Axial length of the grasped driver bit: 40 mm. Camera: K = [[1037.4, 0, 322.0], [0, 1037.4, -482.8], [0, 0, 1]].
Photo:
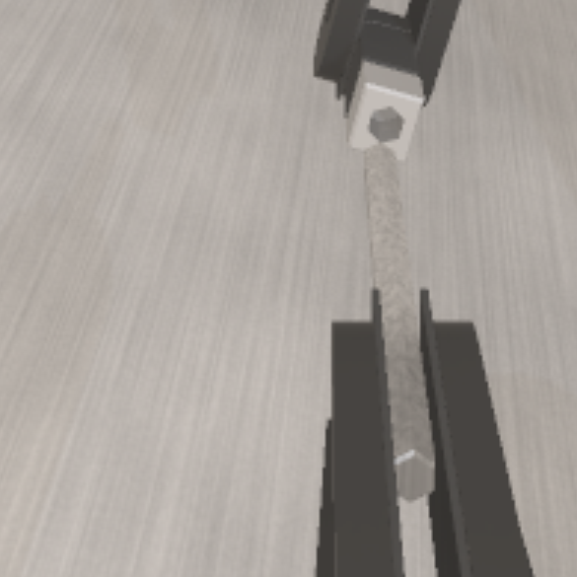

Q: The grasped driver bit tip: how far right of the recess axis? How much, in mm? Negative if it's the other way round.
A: -1
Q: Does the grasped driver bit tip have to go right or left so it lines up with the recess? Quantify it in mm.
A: Right, 1 mm
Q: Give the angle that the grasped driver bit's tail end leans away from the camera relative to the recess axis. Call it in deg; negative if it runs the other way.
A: 0
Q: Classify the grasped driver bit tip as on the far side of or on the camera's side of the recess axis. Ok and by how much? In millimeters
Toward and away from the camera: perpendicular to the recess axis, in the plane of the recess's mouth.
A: Camera's side, 4 mm
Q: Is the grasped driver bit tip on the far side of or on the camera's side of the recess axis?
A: Camera's side
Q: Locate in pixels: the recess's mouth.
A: (385, 124)
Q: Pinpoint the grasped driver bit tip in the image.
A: (379, 158)
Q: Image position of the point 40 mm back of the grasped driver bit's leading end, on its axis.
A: (412, 477)
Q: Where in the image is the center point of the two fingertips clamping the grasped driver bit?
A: (399, 357)
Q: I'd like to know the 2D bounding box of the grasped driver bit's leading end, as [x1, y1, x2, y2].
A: [363, 141, 394, 175]
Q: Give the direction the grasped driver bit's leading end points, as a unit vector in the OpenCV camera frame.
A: [-0.01, 0.02, 1.00]
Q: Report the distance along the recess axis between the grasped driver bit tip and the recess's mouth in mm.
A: 14 mm
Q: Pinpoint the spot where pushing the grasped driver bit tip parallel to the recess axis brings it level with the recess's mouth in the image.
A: (372, 92)
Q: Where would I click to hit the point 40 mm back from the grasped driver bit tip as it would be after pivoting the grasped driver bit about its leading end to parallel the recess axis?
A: (413, 475)
